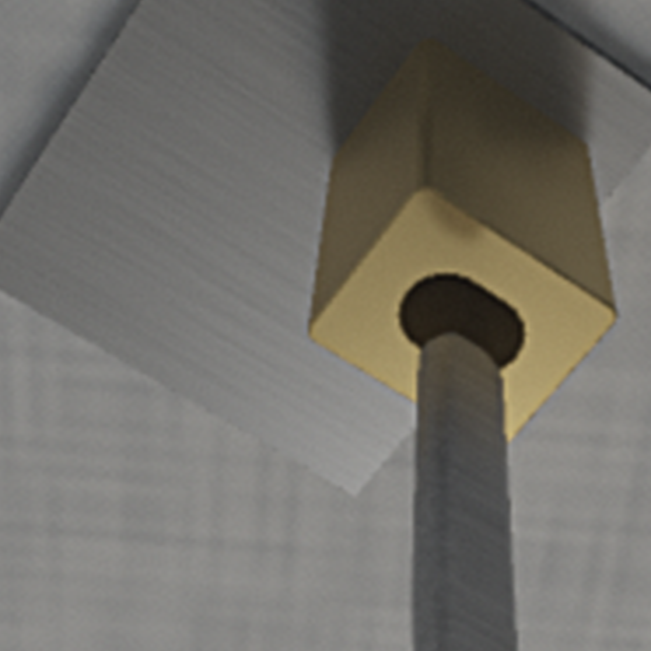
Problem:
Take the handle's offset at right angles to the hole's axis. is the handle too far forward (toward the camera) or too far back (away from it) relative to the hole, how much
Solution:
too far forward, 3 mm
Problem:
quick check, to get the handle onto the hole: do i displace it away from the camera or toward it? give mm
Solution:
away from the camera, 3 mm
